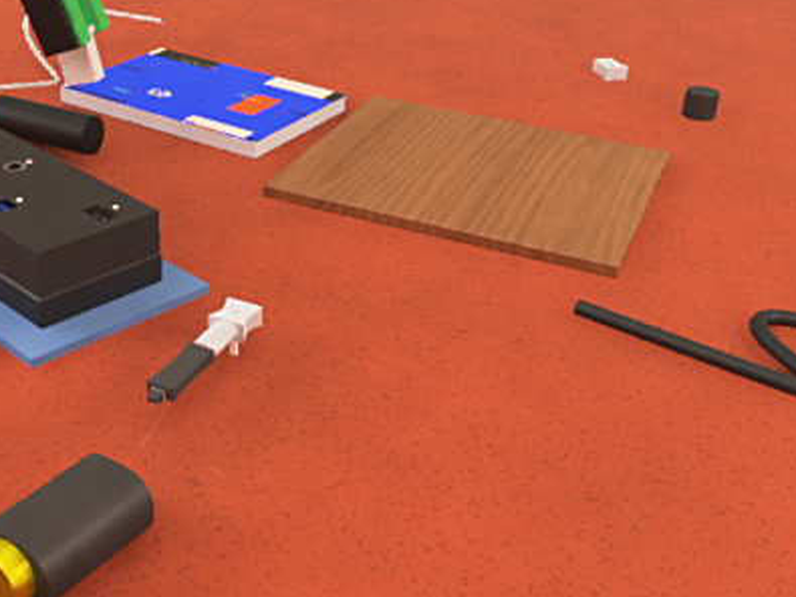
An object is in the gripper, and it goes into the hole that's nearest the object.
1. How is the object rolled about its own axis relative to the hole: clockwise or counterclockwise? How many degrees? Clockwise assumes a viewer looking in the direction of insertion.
30° counterclockwise
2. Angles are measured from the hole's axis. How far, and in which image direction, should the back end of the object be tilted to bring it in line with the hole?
14° to the right
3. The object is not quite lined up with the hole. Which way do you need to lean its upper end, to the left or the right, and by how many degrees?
To the right, 14°
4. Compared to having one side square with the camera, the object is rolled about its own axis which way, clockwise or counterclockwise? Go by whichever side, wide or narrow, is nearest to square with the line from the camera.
Clockwise
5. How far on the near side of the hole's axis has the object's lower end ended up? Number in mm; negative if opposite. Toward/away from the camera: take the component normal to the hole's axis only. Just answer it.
-2
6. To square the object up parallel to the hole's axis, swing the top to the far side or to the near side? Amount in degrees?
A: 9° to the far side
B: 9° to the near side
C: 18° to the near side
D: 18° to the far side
B
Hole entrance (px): (100, 213)
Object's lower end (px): (85, 81)
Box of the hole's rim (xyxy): [81, 204, 119, 222]
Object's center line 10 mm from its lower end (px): (77, 51)
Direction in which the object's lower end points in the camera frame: [0.22, 0.91, 0.36]
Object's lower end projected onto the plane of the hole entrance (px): (91, 210)
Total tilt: 16°
